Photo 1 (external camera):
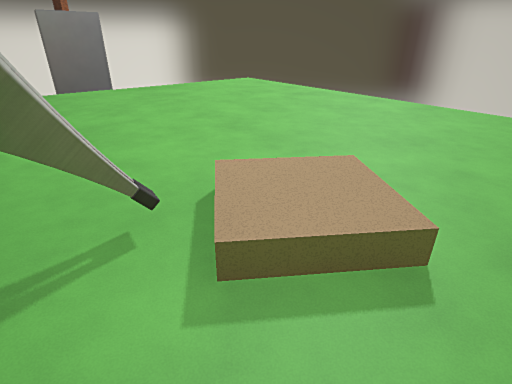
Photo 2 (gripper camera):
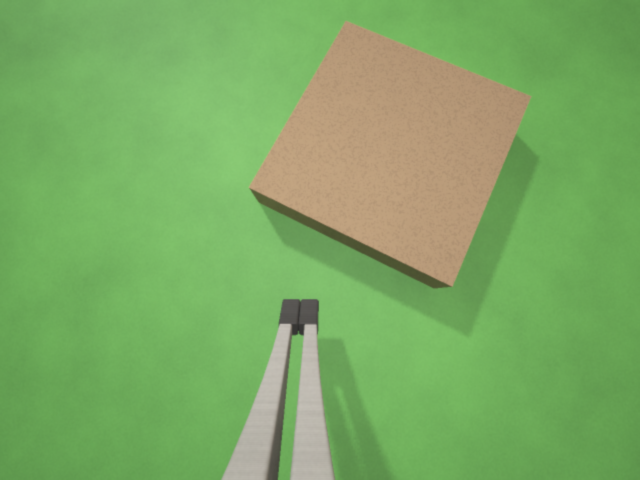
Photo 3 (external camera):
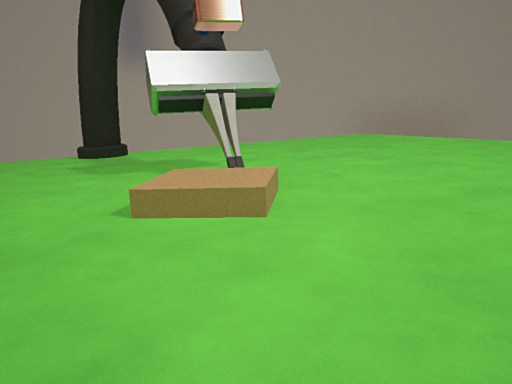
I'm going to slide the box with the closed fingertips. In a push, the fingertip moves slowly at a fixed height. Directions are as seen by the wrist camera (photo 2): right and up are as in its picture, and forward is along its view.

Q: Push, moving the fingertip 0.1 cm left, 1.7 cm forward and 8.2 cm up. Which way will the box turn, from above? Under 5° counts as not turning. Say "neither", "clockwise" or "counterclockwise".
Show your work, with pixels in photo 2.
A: The push goes from (300, 304) to (300, 132).
In photo 2, it goes mostly up.
The center of mass is at (388, 151). Projected to the push's height, it's at (390, 147).
The push's line passes left of the center of mass.
Pushing up, left of the center of mass, turns it clockwise.
Answer: clockwise
